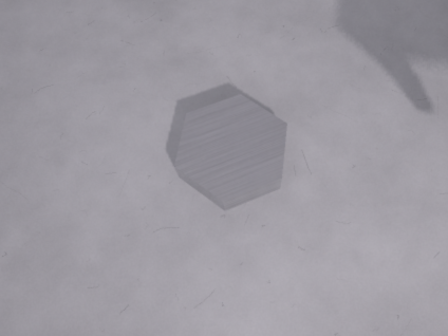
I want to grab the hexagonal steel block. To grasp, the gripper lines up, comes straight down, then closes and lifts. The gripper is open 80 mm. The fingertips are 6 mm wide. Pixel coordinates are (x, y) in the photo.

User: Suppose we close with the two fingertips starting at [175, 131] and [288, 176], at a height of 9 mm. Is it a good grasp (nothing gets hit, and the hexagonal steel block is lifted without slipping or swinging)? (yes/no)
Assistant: yes
